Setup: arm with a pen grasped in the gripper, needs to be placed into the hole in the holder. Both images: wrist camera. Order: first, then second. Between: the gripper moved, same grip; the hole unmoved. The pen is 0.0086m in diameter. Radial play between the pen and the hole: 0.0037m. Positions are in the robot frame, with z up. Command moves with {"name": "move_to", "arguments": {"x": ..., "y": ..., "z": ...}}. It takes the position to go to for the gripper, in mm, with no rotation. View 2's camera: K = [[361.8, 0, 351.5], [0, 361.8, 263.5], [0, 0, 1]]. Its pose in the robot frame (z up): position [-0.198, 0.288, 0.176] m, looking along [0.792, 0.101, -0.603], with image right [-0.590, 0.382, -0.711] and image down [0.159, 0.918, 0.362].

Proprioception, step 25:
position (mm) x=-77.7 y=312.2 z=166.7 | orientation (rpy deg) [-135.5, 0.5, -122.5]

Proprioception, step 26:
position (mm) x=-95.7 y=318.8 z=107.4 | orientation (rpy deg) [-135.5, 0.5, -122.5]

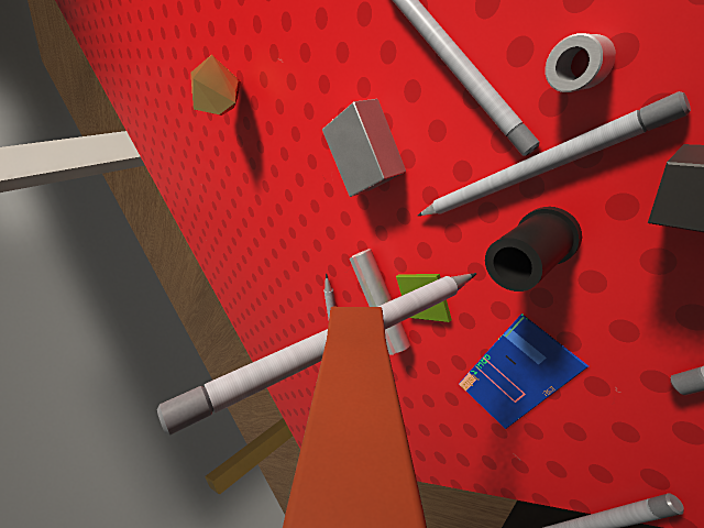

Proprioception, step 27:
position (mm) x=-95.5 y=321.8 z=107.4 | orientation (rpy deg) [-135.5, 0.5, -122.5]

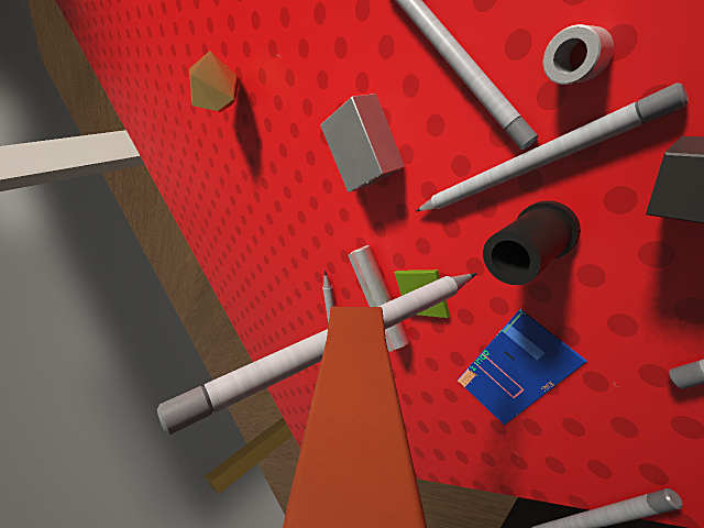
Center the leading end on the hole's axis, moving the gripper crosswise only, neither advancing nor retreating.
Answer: {"name": "move_to", "arguments": {"x": -108.9, "y": 319.7, "z": 107.4}}
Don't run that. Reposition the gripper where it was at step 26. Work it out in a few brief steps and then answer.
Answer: Now at x=-95.5 y=321.8 z=107.4
Move by x=-0.2 y=-3.0 z=0.0
x: -95.5 - 0.2 = -95.7
y: 321.8 - 3.0 = 318.8
z: 107.4 + 0.0 = 107.4
Answer: {"name": "move_to", "arguments": {"x": -95.7, "y": 318.8, "z": 107.4}}
